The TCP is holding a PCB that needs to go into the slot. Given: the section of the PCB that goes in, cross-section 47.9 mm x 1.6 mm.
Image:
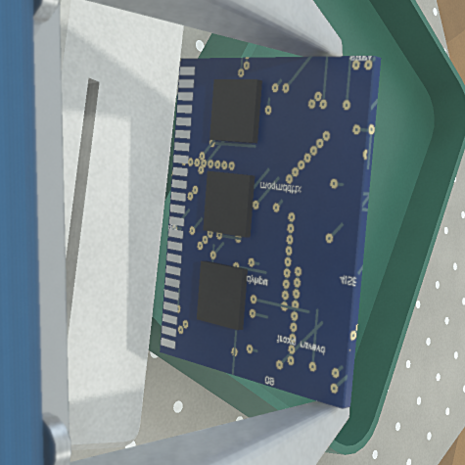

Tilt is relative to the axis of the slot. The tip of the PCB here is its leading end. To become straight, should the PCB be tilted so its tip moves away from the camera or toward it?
It should be tilted so its tip moves toward the camera.
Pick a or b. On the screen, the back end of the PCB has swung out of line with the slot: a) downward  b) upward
a
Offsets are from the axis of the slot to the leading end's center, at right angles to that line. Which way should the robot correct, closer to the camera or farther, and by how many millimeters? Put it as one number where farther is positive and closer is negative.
-3.4 mm
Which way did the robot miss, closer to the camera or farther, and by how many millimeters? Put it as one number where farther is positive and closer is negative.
+3.4 mm
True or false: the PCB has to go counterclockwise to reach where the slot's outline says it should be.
False.
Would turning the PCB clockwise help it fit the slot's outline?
Yes.
